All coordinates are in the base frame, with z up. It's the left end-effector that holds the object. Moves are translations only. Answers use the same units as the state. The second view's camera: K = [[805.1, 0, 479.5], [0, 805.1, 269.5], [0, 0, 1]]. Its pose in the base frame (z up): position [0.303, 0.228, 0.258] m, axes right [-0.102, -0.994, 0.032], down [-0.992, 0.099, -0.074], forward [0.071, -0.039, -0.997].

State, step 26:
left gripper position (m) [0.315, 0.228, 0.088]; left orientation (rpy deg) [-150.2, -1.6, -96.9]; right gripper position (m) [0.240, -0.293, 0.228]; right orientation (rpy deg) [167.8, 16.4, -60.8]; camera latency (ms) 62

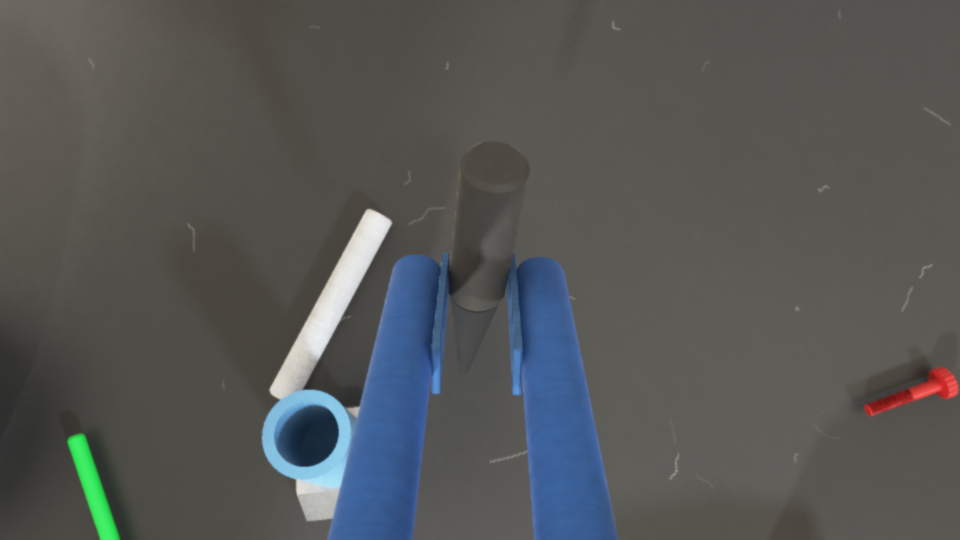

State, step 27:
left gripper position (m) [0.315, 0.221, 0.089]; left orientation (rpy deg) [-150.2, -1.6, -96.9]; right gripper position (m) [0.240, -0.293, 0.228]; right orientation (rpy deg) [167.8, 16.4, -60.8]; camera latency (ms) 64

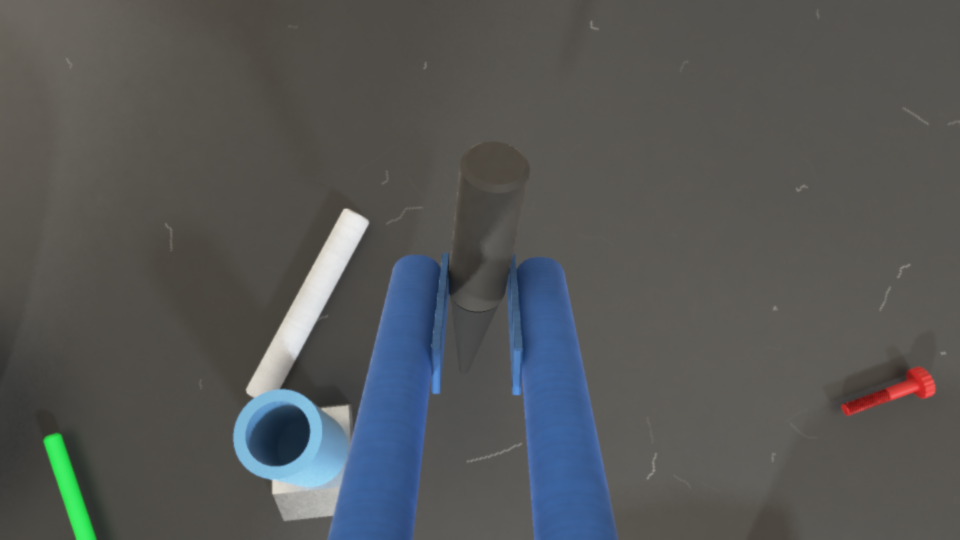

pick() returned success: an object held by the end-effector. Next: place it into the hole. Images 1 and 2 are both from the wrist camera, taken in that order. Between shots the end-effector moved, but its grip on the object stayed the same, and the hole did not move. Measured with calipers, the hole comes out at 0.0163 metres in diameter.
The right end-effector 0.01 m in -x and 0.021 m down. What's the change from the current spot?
[-0.010, 0.000, -0.021]

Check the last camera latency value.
64 ms
